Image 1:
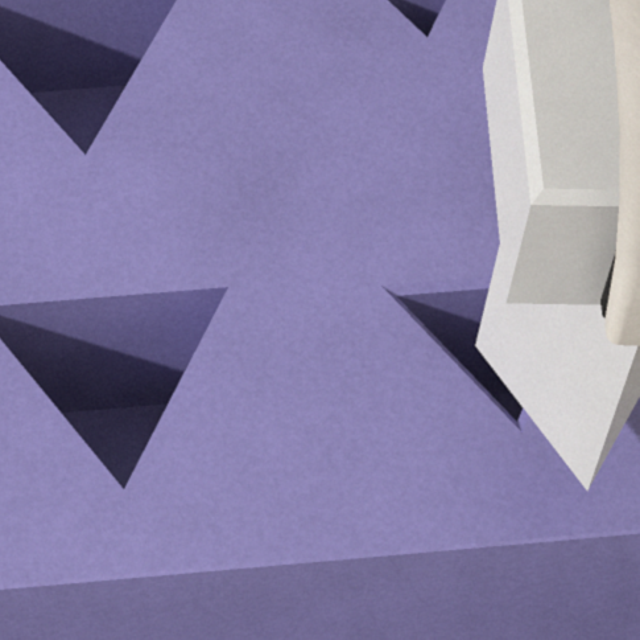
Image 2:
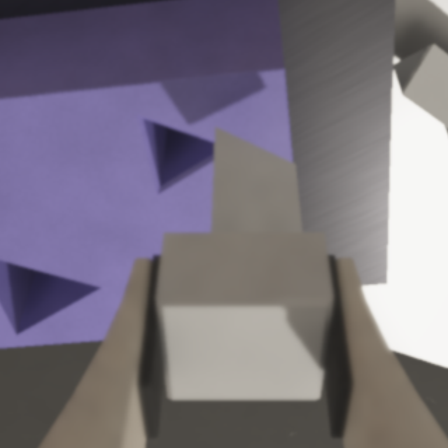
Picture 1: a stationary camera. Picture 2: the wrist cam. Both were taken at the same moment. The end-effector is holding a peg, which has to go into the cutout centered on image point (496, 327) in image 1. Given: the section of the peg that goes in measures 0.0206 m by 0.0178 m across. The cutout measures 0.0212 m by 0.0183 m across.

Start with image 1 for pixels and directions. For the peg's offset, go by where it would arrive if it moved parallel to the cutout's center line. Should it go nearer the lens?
No
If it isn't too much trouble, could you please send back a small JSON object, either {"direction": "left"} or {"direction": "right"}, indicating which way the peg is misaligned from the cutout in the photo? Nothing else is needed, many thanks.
{"direction": "right"}
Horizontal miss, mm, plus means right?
10.2 mm
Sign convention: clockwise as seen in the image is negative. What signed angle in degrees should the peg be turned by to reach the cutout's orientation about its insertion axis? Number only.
6.9
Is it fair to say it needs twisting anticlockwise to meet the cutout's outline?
Yes
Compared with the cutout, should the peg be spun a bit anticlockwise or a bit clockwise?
anticlockwise
